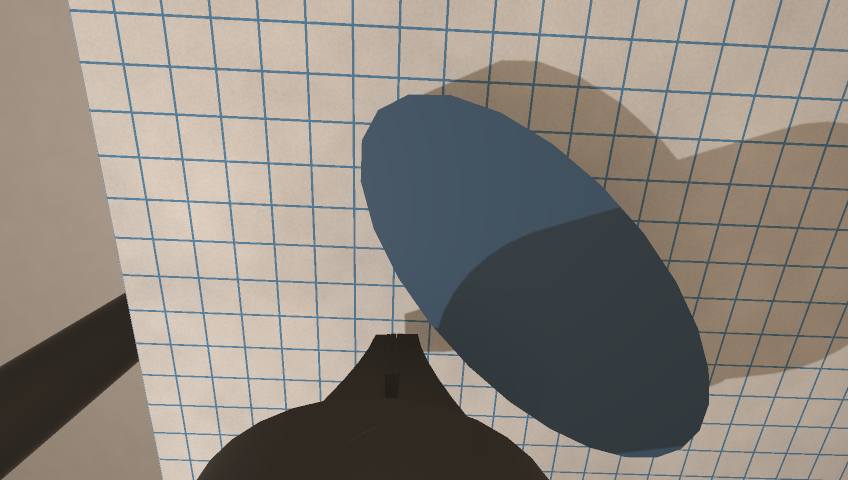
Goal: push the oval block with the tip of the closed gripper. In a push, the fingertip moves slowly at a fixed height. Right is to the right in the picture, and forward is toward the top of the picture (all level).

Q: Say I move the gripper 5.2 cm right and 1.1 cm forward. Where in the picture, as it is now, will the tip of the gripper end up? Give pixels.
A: (535, 326)

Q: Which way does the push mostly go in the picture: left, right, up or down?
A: right

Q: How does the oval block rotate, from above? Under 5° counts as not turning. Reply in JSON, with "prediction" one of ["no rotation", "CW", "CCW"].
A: {"prediction": "CCW"}
